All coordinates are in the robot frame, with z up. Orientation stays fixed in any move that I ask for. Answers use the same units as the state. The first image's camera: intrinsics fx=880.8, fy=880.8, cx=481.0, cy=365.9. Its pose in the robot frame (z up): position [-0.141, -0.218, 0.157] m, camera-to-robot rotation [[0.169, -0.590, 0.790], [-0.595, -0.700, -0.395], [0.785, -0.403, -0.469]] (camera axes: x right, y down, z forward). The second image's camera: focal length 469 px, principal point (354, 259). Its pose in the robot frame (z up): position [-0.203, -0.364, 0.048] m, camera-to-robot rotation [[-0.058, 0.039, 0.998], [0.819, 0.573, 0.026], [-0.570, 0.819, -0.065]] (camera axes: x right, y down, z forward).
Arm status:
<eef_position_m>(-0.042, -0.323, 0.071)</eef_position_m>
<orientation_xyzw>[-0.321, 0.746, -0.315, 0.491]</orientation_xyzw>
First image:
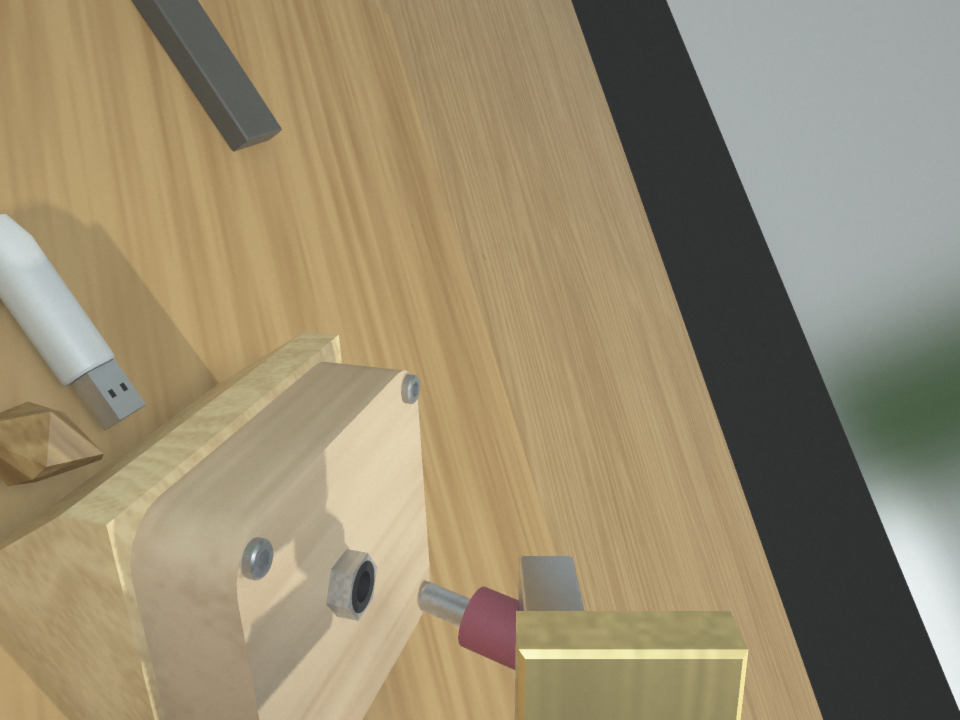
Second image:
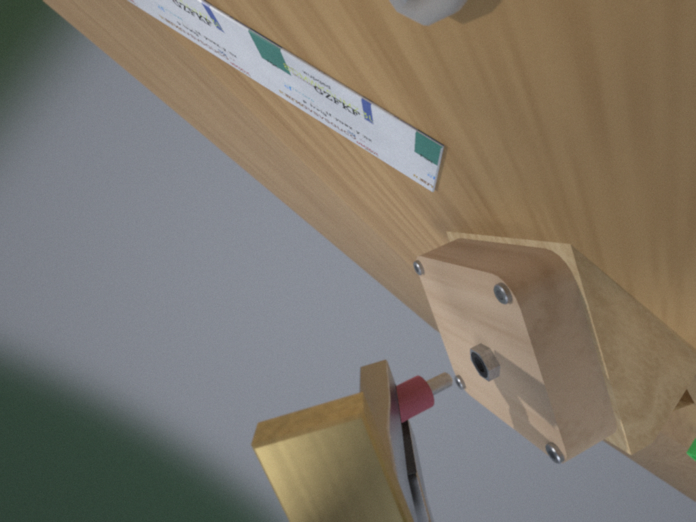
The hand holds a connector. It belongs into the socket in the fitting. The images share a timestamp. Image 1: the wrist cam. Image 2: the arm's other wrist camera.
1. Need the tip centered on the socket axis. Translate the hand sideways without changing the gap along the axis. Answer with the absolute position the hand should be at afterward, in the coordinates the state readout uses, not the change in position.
(-0.043, -0.323, 0.071)
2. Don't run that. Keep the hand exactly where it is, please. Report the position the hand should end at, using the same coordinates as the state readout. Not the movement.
(-0.042, -0.323, 0.071)
